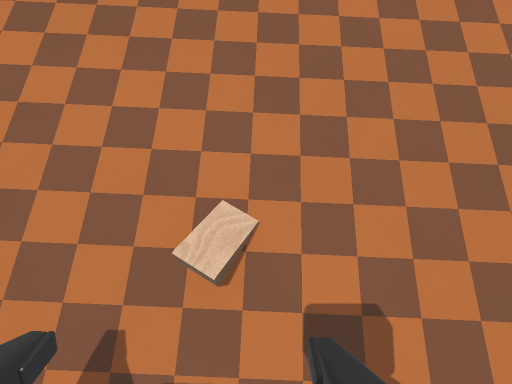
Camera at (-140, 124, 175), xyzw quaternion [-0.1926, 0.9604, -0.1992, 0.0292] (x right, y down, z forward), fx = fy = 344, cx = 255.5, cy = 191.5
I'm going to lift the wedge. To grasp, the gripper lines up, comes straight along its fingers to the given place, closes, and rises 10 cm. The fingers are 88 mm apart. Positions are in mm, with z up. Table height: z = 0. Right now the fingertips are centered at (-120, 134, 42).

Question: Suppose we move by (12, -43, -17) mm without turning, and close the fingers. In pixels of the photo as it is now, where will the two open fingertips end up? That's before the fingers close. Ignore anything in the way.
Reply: (112, 231) and (309, 236)

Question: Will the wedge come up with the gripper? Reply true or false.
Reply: false
